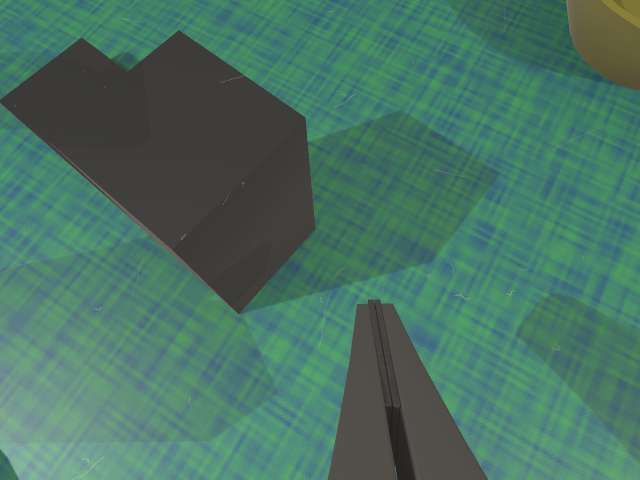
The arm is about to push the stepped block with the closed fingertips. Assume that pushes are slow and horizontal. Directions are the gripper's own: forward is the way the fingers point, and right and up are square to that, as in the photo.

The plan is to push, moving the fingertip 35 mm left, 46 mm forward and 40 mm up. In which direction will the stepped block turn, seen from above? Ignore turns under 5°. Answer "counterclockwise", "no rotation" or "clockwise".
counterclockwise

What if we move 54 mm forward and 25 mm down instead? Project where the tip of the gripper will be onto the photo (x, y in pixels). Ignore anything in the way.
(355, 284)

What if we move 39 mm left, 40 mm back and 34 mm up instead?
(67, 329)

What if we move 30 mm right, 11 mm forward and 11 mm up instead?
(495, 258)

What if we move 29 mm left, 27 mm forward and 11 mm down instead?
(265, 298)

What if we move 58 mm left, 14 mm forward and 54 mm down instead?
(181, 433)

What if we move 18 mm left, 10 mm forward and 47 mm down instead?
(303, 429)

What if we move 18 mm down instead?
(370, 384)

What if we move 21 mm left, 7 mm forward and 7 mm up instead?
(282, 286)
